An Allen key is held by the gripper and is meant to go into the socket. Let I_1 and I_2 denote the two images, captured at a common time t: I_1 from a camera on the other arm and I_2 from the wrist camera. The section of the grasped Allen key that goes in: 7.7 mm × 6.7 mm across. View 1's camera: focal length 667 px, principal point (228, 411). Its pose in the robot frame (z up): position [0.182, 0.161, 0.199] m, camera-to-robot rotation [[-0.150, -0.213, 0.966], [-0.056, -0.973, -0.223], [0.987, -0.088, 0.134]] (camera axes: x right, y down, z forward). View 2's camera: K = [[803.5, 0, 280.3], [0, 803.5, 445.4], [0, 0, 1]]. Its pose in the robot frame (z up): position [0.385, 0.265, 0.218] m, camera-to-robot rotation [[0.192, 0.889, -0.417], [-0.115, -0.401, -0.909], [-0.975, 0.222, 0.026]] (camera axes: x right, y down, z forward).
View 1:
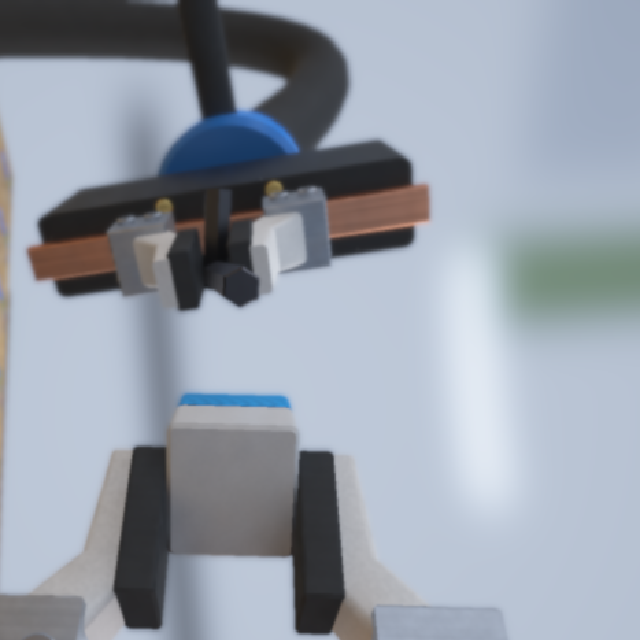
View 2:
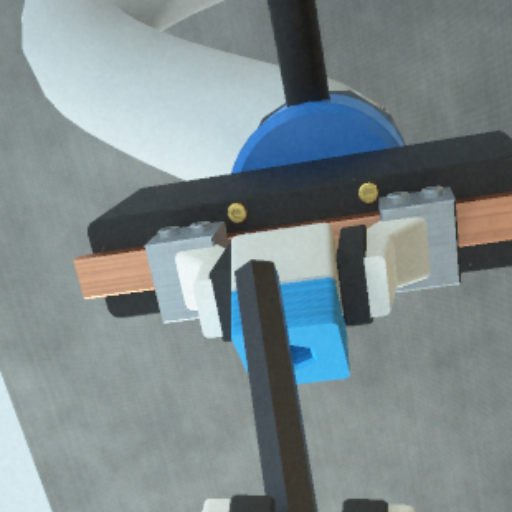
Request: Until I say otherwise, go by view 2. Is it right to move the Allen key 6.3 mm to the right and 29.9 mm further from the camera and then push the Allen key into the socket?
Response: No. Tilt the Allen key's back end 6 deg to the left, pivoting on its tip. Then make that move, and slide it straight in.
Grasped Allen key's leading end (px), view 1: (241, 287)
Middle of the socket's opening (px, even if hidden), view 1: (233, 450)
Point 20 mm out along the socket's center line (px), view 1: (234, 424)
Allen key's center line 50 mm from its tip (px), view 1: (219, 277)
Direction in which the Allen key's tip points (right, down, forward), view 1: [0.10, 0.23, -0.97]
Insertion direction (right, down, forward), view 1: [-0.02, 0.22, -0.97]
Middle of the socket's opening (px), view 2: (293, 357)
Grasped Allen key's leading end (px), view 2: (256, 271)
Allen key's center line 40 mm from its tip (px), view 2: (290, 493)
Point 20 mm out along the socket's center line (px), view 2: (296, 449)
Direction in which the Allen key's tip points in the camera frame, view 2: [-0.14, -0.89, 0.43]
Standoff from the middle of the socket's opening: 0.7 mm
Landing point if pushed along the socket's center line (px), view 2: (256, 267)
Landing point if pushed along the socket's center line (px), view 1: (241, 287)
